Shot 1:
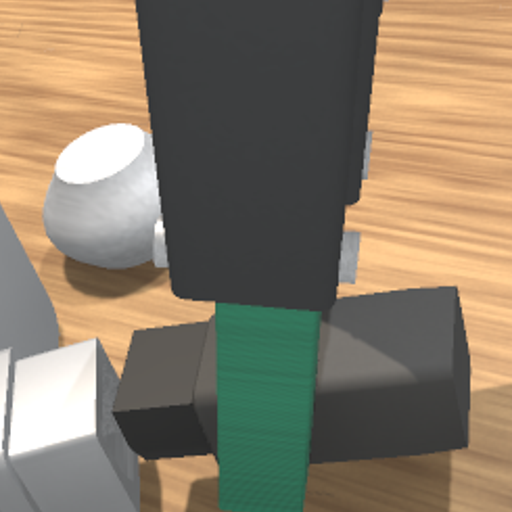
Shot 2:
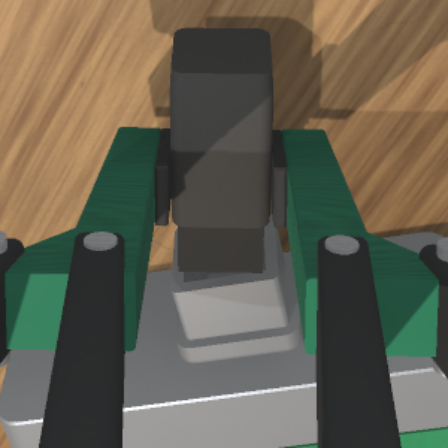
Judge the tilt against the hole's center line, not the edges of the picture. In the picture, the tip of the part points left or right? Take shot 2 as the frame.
left

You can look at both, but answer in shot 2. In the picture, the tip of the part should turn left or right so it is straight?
right

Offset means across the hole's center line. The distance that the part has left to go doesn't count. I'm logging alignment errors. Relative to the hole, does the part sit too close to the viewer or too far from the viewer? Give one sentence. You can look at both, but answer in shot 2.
It sits too close to the viewer.

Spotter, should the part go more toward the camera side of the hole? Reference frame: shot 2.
No

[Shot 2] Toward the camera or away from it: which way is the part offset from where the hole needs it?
Toward
